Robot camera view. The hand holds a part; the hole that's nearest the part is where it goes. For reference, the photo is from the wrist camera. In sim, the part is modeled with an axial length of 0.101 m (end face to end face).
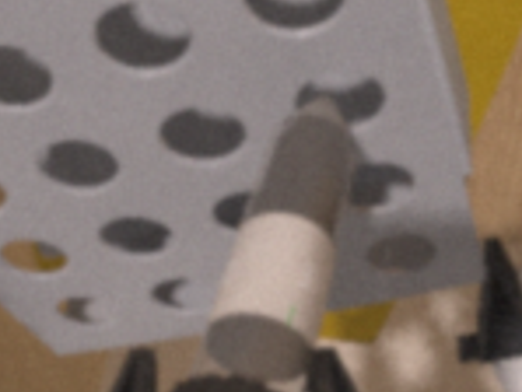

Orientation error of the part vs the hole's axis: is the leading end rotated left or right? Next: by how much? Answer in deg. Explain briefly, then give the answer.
Leading end at (324, 104)
50 mm back along its center line: (285, 250)
If it were straight, that would be at (337, 285)
The difference has a component of 48.3 px left
At about 5.0 px/mm, that's 48.3 / 5.0 = 9.7 mm
Its rear end leans asin(9.7 / 50) = 11° that way, so its leading end points right
So: right, 11°
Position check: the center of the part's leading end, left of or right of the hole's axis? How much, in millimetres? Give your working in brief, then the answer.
Leading end at (324, 104), hole at (341, 104)
Gap along the axis ≈ 2.3 mm
Pushed straight in, it lands at (323, 97)
Its miss has a component of 16.5 px left
Scale that way ≈ 4.12 px/mm
Offset = 16.5 / 4.12 = 4.0 mm
So: left, 4.0 mm
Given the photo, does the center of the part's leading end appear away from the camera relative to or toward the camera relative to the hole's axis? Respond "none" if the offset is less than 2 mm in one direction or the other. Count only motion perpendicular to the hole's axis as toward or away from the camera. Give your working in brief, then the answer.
Leading end at (324, 104), hole at (341, 104)
Gap along the axis ≈ 2.3 mm
Pushed straight in, it lands at (323, 97)
Its miss has a component of 8.6 px toward the camera
Scale that way ≈ 2.8 px/mm
Offset = 8.6 / 2.8 = 3.1 mm
So: toward
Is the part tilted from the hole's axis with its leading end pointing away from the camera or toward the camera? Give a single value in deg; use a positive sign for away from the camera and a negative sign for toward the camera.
+13
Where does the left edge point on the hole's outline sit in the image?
(296, 108)
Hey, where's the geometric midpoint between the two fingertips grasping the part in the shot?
(232, 367)
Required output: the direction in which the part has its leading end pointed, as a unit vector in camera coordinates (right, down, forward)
[0.25, -0.62, 0.74]
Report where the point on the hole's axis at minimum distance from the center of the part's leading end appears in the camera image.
(341, 111)
